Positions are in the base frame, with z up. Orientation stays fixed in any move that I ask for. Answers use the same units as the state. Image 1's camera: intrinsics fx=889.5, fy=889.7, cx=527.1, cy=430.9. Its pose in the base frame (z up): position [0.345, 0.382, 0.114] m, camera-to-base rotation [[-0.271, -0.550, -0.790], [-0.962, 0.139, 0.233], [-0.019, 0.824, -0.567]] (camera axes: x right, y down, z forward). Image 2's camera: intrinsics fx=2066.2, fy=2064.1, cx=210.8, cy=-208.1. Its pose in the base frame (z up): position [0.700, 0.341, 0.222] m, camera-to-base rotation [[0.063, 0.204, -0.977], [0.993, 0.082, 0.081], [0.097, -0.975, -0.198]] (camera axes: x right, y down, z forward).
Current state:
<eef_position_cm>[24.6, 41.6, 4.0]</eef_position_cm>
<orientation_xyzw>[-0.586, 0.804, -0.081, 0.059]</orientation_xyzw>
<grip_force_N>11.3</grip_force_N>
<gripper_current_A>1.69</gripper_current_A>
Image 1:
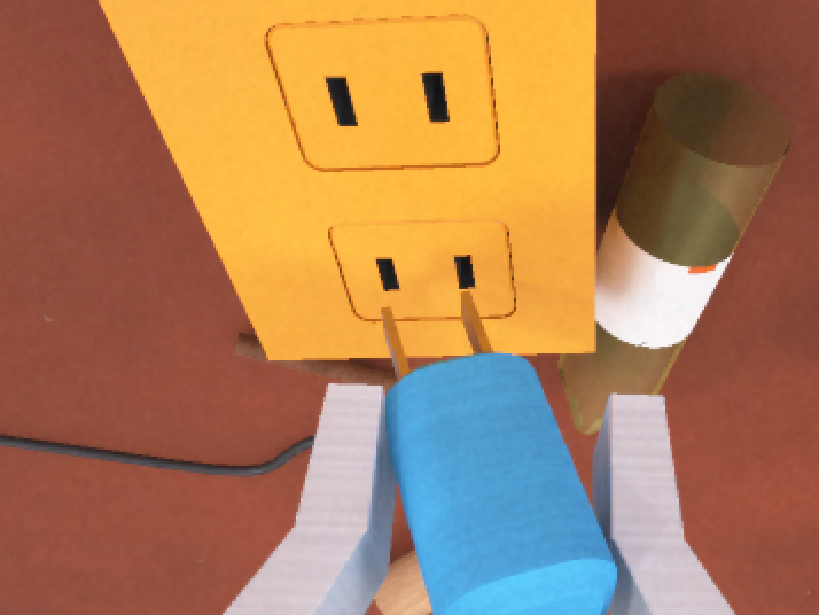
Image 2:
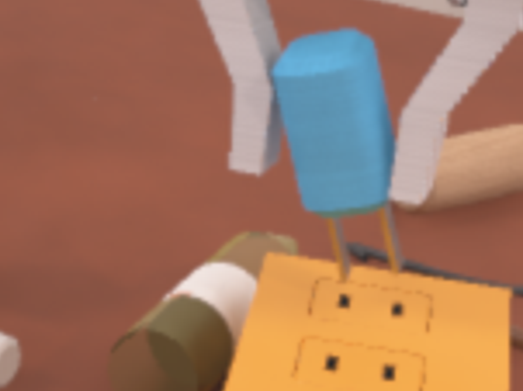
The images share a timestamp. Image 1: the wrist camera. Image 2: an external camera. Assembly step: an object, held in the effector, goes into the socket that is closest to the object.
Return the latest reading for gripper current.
1.69 A
